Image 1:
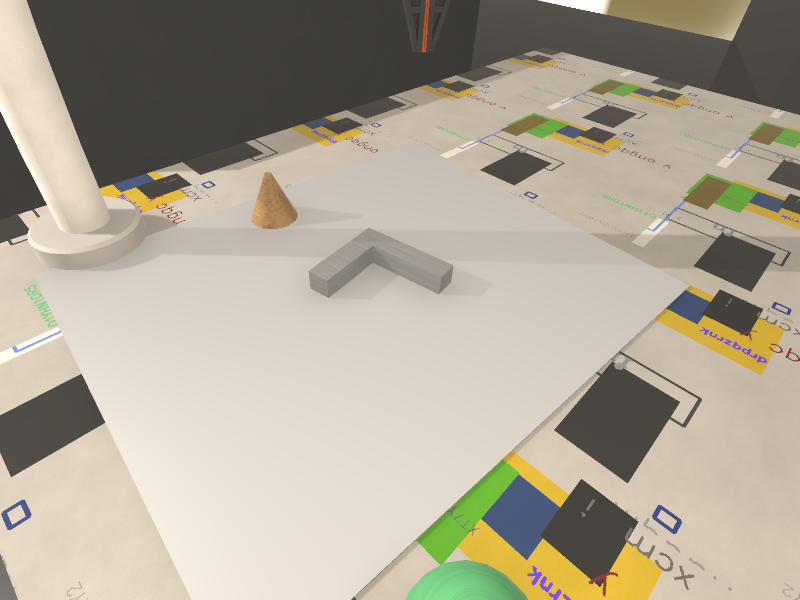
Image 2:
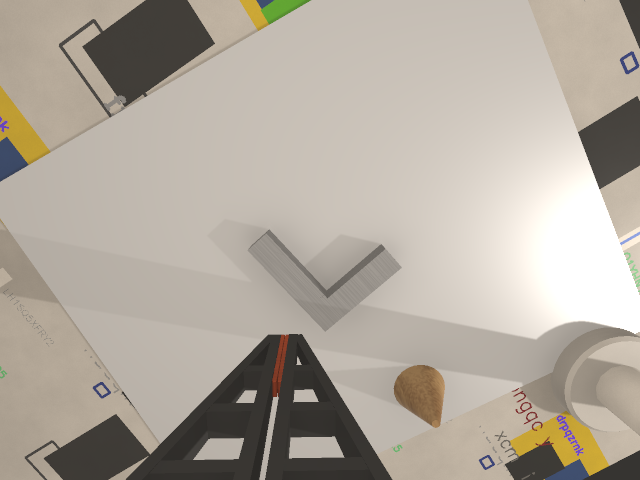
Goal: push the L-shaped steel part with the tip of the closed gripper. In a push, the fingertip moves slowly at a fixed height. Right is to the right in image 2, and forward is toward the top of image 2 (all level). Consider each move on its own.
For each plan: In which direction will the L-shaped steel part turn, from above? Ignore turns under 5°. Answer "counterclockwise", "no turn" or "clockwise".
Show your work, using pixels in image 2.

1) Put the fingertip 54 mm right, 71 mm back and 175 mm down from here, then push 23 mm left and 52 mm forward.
Center of mass: (323, 280)
Path: (369, 322) to (342, 260)
Looking along the push, its line passes 21 mm right of the center of mass.
Pushing on the right turns it counterclockwise.
Answer: counterclockwise

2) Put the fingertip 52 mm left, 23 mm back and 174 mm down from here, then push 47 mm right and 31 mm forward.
Center of mass: (323, 280)
Path: (237, 267) to (297, 228)
Looking along the push, its line passes 47 mm left of the center of mass.
Pushing on the left turns it clockwise.
Answer: clockwise

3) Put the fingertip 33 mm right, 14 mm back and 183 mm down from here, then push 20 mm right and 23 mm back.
Center of mass: (323, 280)
Path: (343, 252) to (367, 279)
Looking along the push, its line passes 27 mm left of the center of mass.
Pushing on the left turns it clockwise.
Answer: clockwise

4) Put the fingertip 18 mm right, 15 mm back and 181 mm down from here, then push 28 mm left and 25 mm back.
Center of mass: (323, 280)
Path: (325, 254) to (291, 284)
Looking along the push, its line passes 14 mm right of the center of mass.
Pushing on the right turns it counterclockwise.
Answer: counterclockwise

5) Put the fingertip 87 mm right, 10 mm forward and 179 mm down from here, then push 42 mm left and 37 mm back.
Center of mass: (323, 280)
Path: (412, 224) to (359, 269)
Looking along the push, its line passes 13 mm left of the center of mass.
Pushing on the left turns it clockwise.
Answer: clockwise

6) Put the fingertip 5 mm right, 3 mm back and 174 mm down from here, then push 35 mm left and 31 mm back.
Center of mass: (323, 280)
Path: (309, 242) to (266, 280)
Looking along the push, its line passes 31 mm right of the center of mass.
Pushing on the right turns it counterclockwise.
Answer: counterclockwise

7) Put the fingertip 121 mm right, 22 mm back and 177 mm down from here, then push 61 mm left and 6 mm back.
Center of mass: (323, 280)
Path: (453, 263) to (377, 271)
Looking along the push, its line passes 2 mm right of the center of mass.
The fingertip meets that side 54° from head-on, so it slides along it, and the force ends up right of the center of mass.
That turns it counterclockwise.
Answer: counterclockwise

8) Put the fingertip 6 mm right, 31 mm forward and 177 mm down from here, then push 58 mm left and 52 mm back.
Center of mass: (323, 280)
Path: (309, 198) to (237, 263)
Looking along the push, its line passes 56 mm right of the center of mass.
Pushing on the right turns it counterclockwise.
Answer: counterclockwise
